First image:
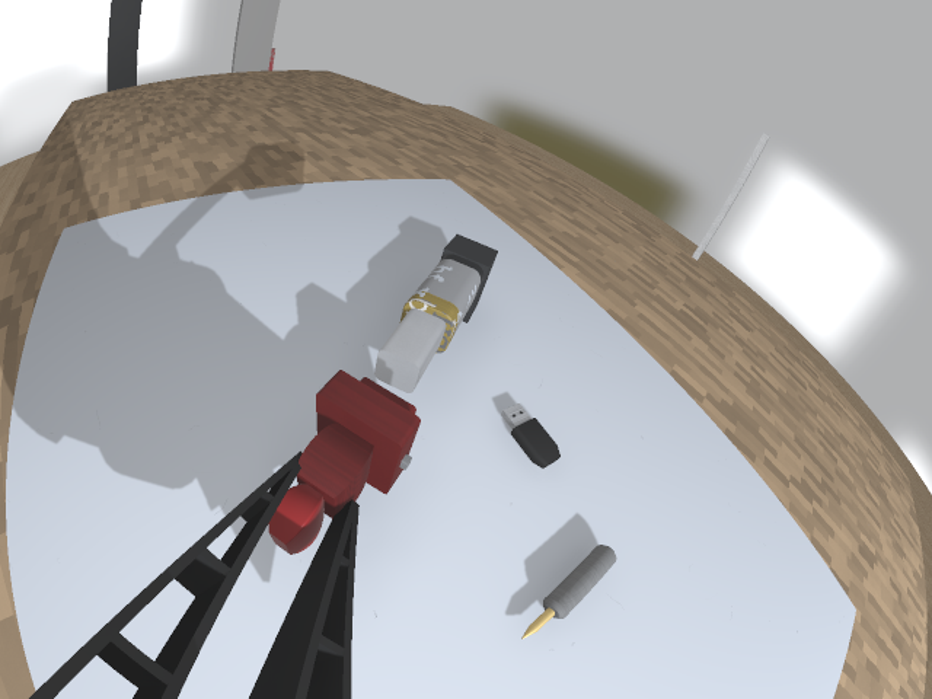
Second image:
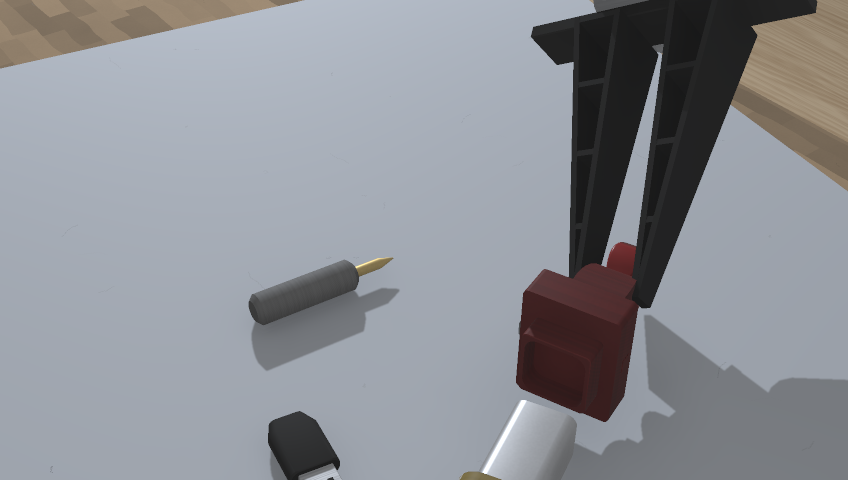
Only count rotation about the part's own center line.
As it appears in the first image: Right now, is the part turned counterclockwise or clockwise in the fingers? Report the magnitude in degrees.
counterclockwise, 27 degrees
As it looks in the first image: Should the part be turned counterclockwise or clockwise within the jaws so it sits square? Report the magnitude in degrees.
clockwise, 27 degrees
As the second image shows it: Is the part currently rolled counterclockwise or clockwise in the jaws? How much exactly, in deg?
clockwise, 27 degrees
